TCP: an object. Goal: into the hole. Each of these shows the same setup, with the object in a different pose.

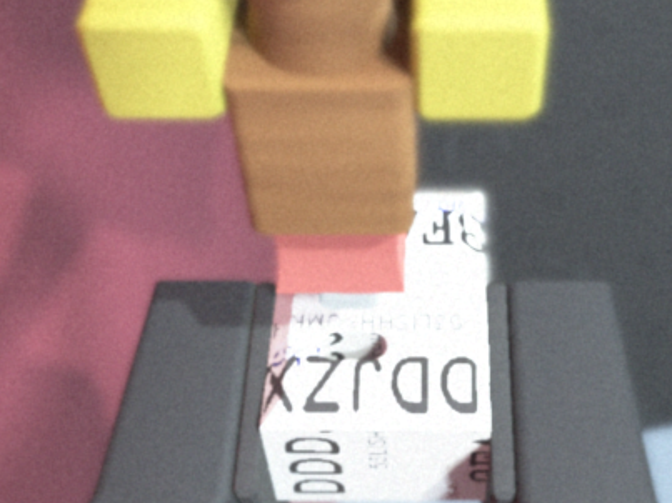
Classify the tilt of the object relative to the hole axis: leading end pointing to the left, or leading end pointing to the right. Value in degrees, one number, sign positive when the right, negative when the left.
0
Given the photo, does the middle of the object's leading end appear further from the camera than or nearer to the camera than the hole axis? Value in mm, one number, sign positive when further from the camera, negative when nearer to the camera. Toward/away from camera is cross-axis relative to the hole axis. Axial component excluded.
0.0
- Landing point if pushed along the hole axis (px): (353, 343)
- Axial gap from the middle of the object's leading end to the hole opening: 6.9 mm

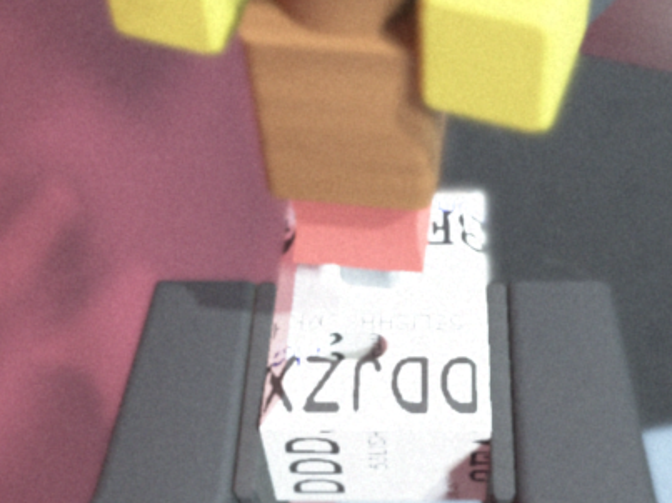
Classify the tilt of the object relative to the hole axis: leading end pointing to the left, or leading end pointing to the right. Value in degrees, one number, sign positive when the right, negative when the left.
0
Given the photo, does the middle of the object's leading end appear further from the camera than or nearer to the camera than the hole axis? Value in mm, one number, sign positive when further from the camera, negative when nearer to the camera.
-0.3
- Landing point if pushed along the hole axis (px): (375, 344)
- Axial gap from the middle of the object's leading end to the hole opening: 10.2 mm

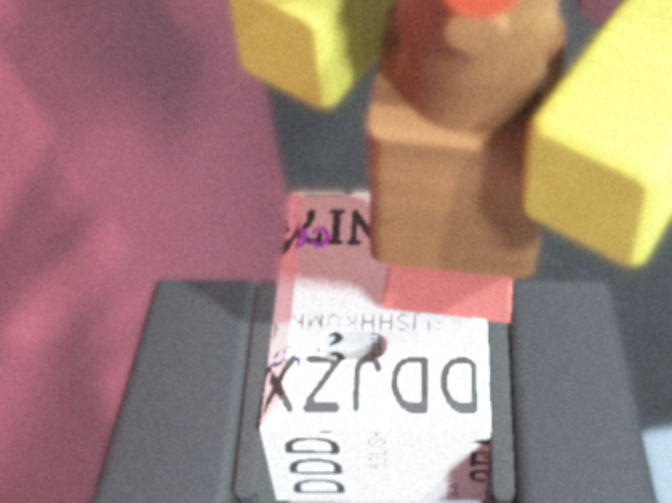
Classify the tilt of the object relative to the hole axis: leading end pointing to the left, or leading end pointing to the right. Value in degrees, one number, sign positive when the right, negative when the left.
-2
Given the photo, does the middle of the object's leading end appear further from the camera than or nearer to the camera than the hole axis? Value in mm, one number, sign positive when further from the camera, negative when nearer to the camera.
-0.9
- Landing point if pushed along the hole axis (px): (444, 348)
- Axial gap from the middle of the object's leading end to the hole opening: 5.9 mm

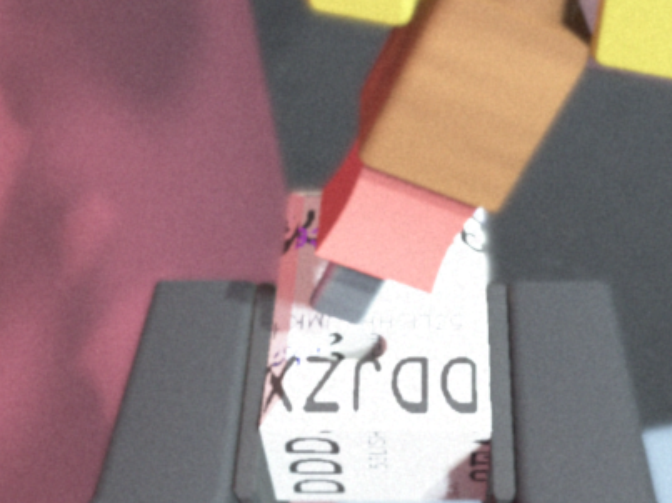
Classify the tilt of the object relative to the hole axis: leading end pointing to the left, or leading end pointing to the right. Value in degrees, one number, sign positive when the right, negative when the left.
-28
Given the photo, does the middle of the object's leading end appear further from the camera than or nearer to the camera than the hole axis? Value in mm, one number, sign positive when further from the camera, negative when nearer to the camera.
-1.0
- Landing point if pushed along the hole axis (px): (342, 356)
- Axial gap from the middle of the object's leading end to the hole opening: 7.2 mm

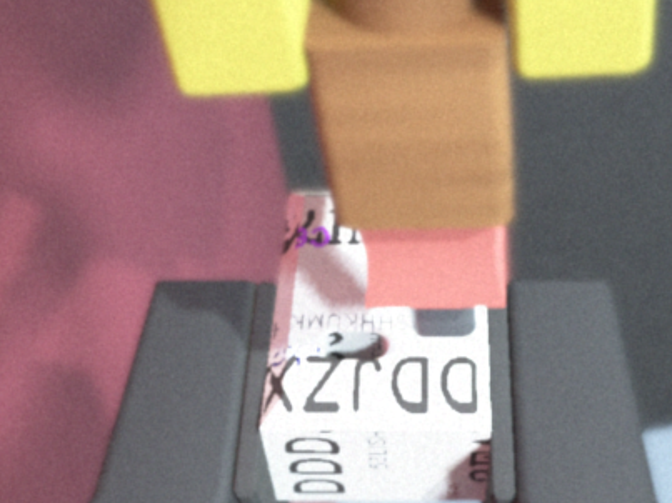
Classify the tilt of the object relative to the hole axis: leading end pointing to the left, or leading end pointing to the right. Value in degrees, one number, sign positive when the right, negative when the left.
4
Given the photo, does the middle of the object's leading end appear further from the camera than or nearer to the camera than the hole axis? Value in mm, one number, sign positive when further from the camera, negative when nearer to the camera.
-5.5
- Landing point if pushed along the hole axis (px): (443, 400)
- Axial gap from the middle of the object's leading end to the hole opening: 11.5 mm

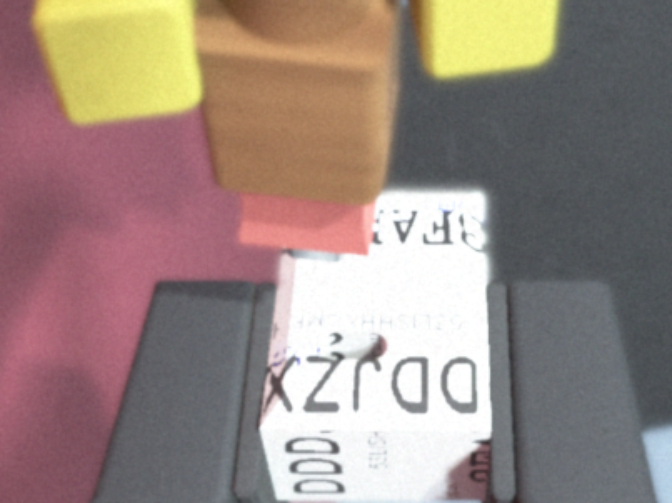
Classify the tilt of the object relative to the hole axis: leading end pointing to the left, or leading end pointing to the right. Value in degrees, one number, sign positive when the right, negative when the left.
-2
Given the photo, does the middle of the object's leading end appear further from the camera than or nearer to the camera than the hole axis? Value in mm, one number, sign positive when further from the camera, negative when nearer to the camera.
2.2
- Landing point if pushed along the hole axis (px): (325, 324)
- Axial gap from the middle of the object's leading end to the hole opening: 11.1 mm

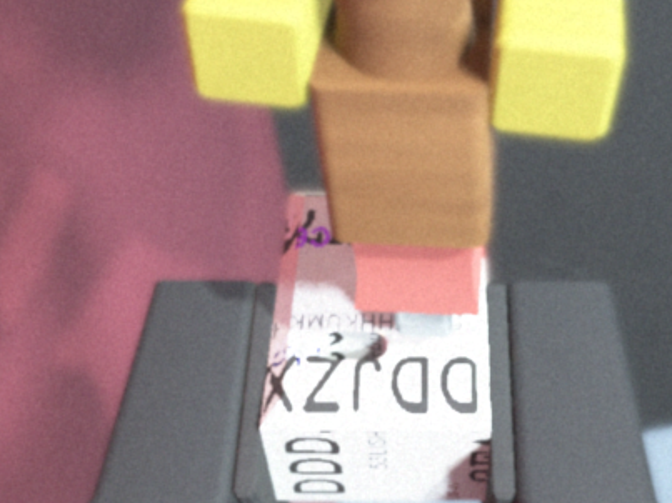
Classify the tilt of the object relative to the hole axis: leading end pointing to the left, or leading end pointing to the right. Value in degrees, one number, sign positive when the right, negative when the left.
2
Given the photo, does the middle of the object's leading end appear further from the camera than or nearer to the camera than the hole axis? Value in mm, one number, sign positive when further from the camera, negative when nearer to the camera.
-1.2
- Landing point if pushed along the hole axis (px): (425, 351)
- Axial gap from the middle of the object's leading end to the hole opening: 3.8 mm

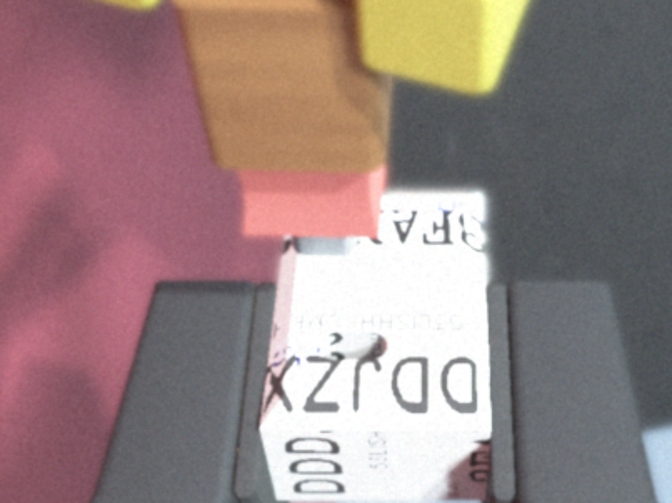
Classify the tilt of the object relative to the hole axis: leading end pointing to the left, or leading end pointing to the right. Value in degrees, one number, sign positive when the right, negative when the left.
0
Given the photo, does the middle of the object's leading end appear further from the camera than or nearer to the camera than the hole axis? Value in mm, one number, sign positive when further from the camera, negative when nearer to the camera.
0.9
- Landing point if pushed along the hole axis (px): (335, 337)
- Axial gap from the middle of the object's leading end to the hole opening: 13.6 mm
